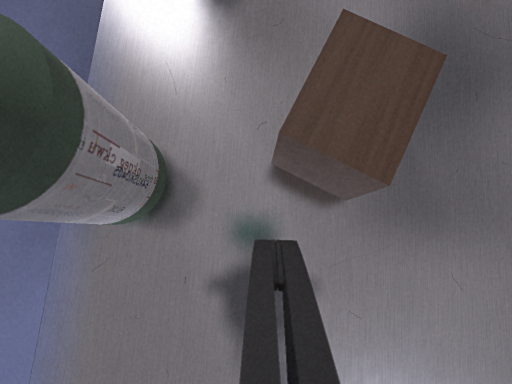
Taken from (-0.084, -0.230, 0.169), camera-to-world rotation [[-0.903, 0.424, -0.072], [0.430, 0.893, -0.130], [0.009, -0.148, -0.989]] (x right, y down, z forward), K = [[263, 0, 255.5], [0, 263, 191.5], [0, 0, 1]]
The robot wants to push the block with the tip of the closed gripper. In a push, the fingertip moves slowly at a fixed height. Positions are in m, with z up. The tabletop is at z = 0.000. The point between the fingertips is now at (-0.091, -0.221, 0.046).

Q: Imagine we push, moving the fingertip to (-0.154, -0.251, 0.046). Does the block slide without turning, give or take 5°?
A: No.

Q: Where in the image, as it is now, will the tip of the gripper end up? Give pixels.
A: (362, 131)

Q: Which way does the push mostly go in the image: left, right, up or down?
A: up

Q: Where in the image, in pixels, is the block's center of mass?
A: (344, 118)

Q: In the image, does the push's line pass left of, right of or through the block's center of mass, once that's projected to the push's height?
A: Right of it

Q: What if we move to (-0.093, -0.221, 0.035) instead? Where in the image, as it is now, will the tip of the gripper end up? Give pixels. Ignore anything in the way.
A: (276, 240)

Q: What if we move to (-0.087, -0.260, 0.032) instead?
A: (232, 176)

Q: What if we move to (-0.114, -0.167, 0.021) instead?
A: (354, 315)

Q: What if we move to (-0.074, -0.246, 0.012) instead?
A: (226, 213)

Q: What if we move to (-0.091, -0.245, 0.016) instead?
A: (252, 202)

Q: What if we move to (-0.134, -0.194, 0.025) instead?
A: (365, 252)
